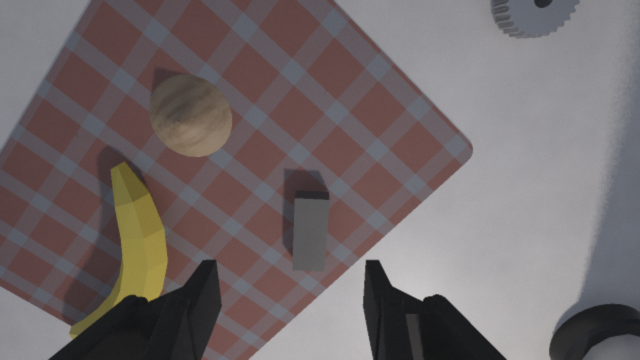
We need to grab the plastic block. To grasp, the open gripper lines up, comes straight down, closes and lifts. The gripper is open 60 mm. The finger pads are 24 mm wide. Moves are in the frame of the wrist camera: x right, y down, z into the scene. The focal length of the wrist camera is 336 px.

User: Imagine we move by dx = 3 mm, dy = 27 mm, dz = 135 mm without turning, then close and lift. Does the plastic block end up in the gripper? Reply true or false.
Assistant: true

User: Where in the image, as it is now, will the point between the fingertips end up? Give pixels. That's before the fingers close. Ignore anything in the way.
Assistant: (308, 266)
